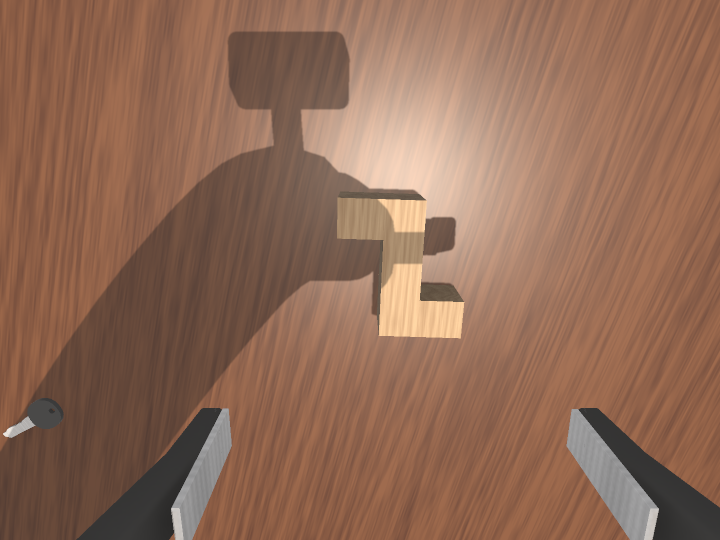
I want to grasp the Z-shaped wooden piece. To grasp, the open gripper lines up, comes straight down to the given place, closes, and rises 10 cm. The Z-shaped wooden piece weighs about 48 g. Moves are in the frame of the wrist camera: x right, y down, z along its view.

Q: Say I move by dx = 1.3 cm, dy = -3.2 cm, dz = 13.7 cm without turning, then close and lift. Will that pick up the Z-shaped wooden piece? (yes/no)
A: yes
